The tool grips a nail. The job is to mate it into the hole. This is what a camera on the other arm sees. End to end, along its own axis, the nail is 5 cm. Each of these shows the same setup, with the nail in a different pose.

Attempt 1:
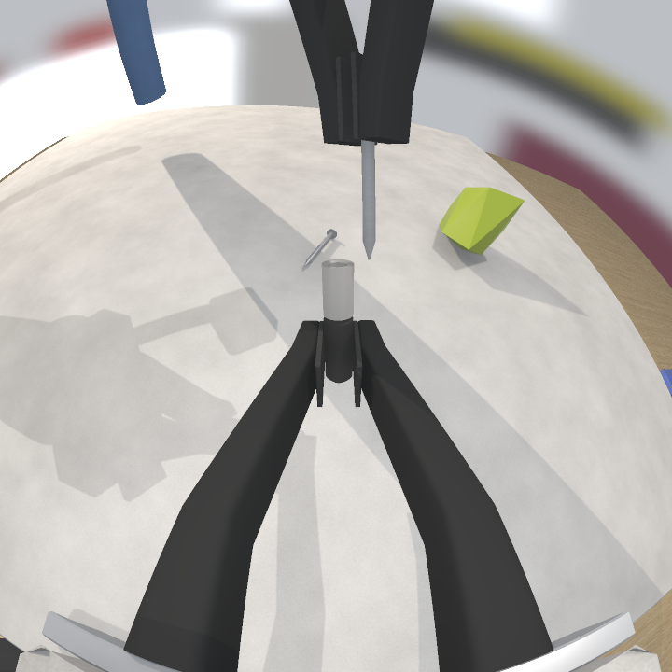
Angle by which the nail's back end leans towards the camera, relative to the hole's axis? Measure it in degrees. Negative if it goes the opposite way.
-1.6
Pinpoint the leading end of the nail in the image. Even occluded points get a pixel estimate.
(369, 259)
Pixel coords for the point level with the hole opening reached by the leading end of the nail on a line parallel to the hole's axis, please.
(369, 264)
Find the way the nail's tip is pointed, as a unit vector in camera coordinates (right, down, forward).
[0.03, 0.88, 0.47]
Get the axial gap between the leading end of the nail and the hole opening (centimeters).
0.2 cm

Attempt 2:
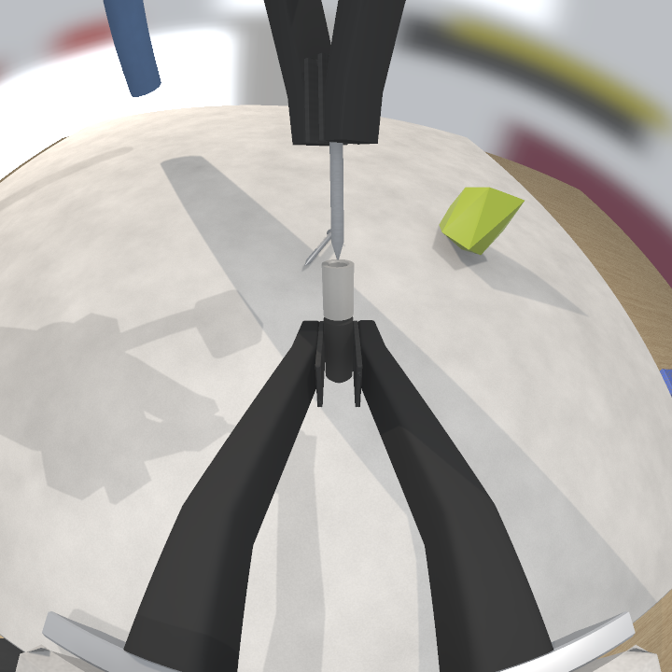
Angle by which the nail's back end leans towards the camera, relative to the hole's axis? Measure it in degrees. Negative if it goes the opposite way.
0.0
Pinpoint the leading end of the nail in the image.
(337, 259)
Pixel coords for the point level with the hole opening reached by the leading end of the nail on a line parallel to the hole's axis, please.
(337, 263)
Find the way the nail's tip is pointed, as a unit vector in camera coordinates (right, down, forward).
[0.01, 0.87, 0.50]
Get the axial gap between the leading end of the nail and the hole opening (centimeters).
0.1 cm

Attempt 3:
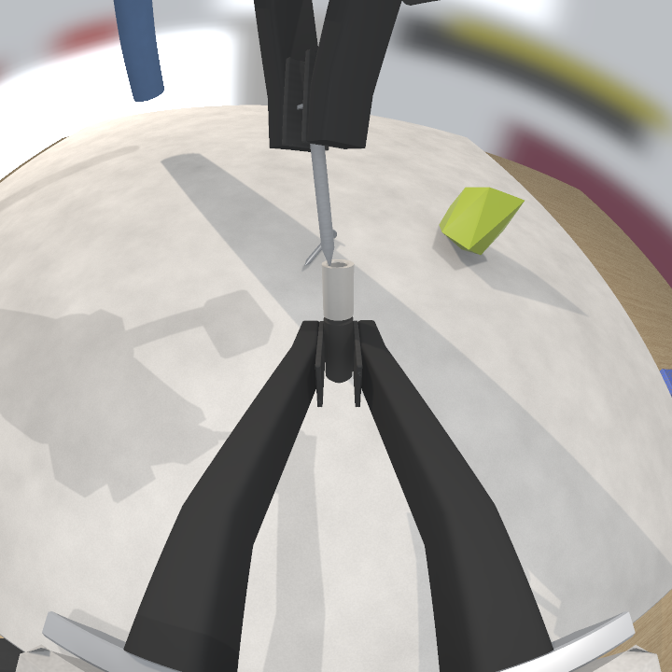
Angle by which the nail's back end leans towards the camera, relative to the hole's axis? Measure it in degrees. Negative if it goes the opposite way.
+5.1
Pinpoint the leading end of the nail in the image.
(329, 265)
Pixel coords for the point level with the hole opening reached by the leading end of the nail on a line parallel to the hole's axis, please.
(329, 266)
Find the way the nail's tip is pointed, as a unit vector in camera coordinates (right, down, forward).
[0.09, 0.82, 0.57]
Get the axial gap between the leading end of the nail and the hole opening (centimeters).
0.0 cm

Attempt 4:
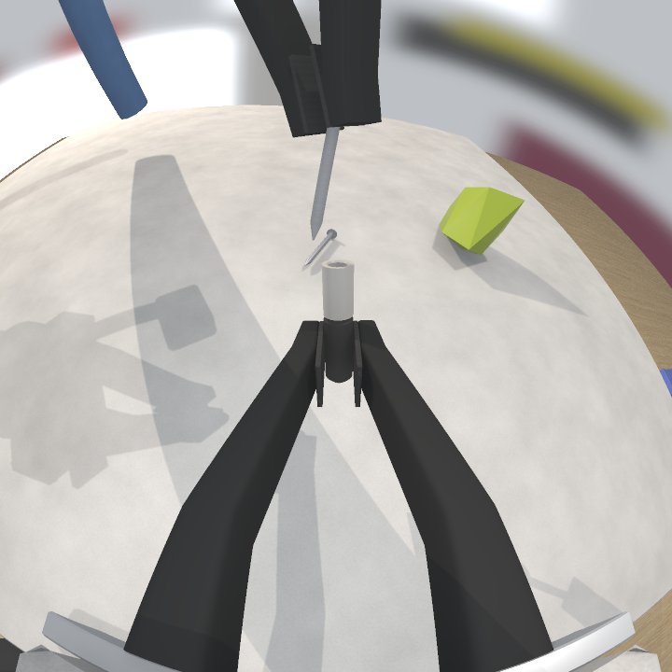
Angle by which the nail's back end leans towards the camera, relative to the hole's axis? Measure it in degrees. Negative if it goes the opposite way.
-2.4
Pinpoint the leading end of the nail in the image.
(313, 240)
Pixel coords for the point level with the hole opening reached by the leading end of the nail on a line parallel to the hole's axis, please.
(314, 260)
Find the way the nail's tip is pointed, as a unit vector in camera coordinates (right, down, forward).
[-0.18, 0.88, 0.45]
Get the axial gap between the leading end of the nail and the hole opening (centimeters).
0.7 cm

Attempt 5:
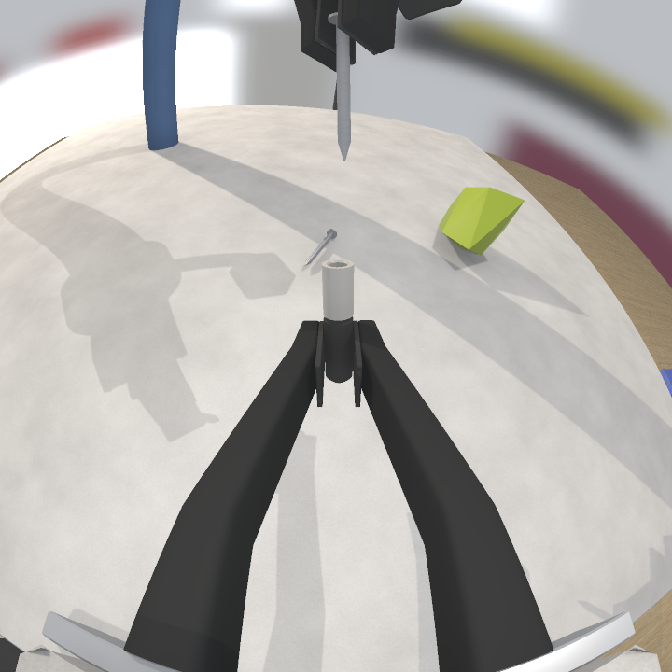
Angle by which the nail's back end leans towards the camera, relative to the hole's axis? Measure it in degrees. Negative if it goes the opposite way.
0.0
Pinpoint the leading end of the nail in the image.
(344, 160)
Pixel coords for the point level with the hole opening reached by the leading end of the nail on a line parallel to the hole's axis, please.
(345, 261)
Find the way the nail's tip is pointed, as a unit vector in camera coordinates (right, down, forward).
[0.01, 0.87, 0.50]
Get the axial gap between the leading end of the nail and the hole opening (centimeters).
3.3 cm

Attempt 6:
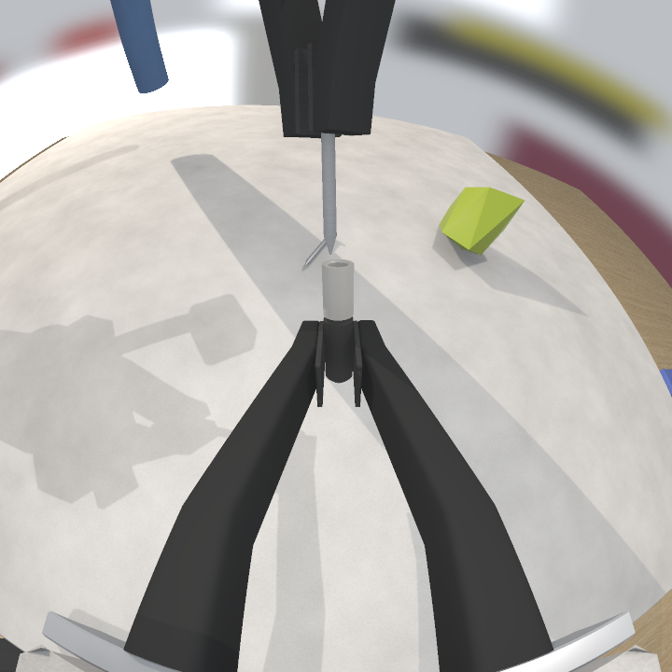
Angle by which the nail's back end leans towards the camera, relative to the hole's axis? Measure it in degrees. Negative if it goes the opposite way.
-0.1
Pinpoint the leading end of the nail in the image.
(330, 254)
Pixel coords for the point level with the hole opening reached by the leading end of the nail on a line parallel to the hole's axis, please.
(330, 265)
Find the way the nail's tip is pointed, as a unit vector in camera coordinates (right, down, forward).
[0.02, 0.87, 0.50]
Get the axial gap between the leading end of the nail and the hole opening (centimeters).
0.4 cm

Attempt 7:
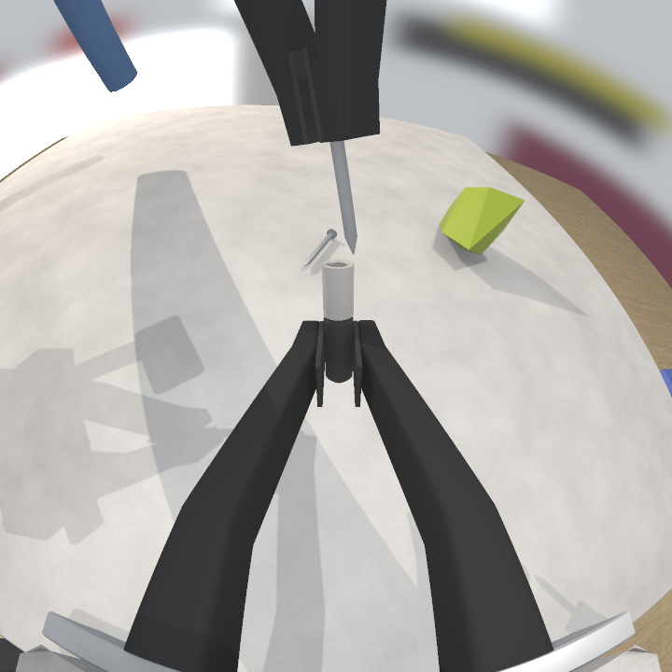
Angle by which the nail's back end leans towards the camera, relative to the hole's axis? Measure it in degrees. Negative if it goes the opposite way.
+9.2
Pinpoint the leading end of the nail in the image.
(353, 253)
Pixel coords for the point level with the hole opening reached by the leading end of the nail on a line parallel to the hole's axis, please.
(353, 262)
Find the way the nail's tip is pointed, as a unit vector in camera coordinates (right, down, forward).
[0.15, 0.77, 0.62]
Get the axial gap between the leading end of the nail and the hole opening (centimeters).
0.3 cm

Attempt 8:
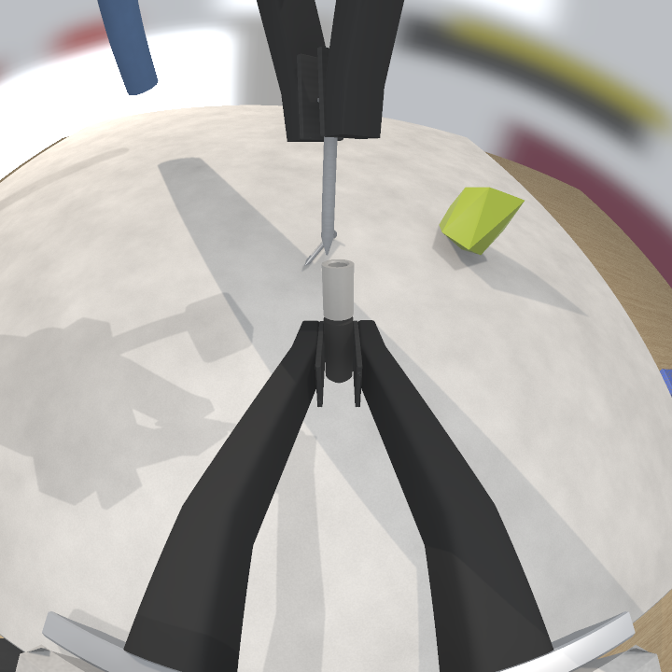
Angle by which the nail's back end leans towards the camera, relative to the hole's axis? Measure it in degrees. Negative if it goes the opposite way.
+1.9
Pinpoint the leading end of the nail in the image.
(326, 255)
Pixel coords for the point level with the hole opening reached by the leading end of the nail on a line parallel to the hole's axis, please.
(327, 262)
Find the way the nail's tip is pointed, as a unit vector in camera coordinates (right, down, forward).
[-0.04, 0.85, 0.53]
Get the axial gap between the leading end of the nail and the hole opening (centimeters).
0.3 cm
